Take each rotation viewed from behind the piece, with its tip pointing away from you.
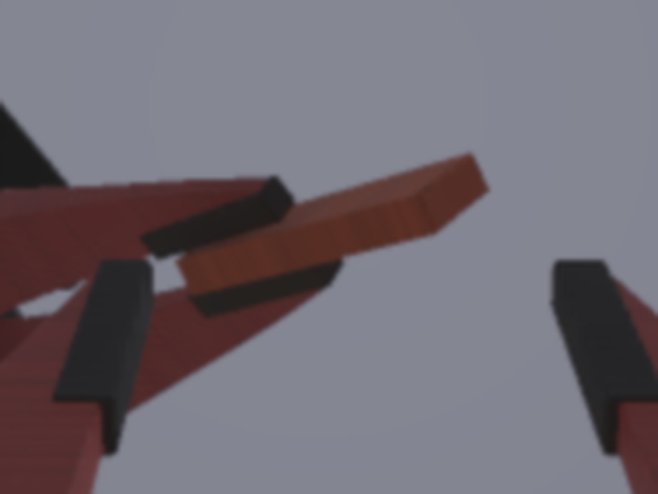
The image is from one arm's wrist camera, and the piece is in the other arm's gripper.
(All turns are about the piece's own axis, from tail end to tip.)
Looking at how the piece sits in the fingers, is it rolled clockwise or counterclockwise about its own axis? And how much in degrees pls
15° counterclockwise
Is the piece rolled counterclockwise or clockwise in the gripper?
counterclockwise
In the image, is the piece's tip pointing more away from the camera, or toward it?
toward
